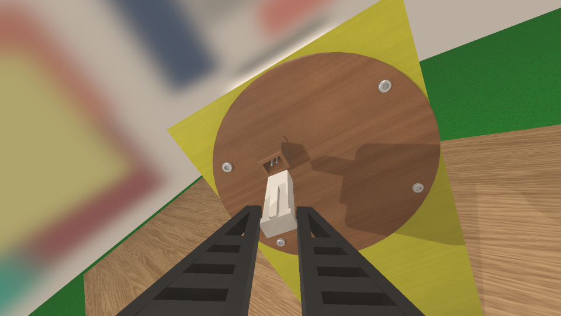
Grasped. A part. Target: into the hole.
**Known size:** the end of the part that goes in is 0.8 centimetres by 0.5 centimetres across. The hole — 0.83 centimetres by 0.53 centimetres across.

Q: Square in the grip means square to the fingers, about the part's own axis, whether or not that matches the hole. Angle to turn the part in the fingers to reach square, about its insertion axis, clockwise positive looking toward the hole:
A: +25°
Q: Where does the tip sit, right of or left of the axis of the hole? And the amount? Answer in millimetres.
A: 3 mm right
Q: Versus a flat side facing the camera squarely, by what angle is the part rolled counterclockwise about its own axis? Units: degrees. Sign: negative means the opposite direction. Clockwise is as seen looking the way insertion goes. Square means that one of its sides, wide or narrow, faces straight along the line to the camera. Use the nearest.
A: 26
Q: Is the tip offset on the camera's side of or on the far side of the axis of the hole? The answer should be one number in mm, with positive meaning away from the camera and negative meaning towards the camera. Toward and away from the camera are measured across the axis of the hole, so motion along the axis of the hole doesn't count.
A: 1
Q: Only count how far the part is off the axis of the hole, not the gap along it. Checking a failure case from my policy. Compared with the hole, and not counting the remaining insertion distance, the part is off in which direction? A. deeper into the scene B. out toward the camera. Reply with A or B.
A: A
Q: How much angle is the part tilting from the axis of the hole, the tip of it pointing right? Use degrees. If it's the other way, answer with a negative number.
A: 0
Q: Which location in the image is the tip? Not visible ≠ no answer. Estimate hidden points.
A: [280, 178]
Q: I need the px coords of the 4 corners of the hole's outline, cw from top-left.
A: [262, 164], [279, 156], [285, 166], [268, 174]
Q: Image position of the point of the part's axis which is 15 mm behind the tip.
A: [279, 201]
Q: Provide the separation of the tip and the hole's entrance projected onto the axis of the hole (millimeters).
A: 9
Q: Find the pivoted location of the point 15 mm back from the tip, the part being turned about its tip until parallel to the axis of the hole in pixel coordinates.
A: [279, 200]
